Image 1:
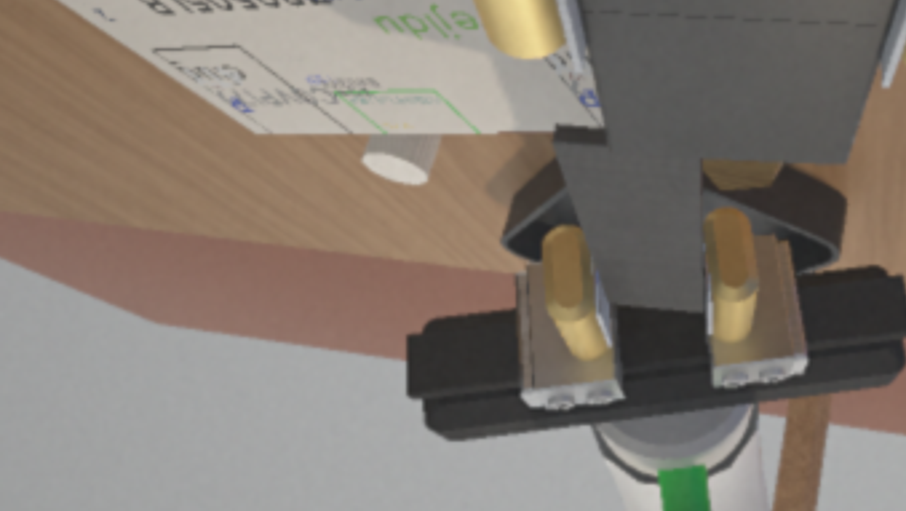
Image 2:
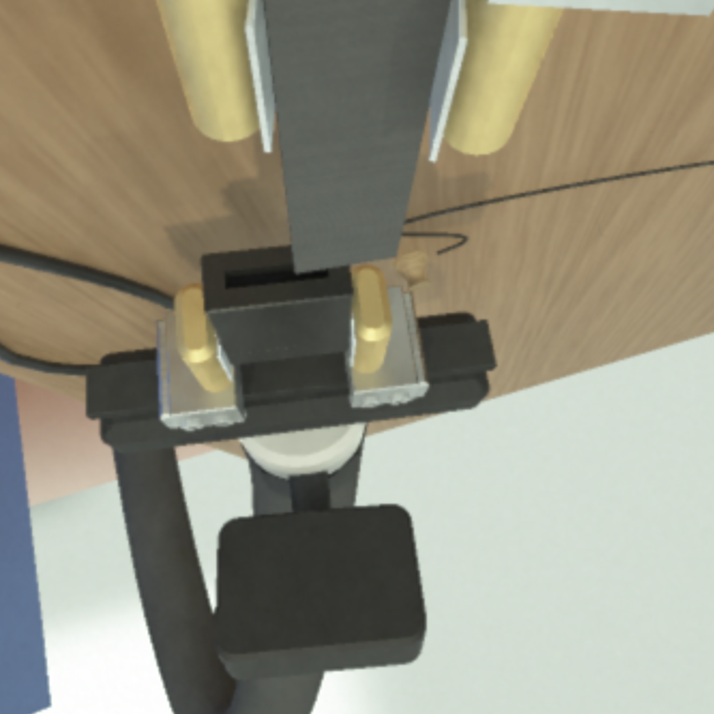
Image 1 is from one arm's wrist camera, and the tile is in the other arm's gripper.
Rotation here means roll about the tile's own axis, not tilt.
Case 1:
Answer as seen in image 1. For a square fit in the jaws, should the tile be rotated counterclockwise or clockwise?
counterclockwise
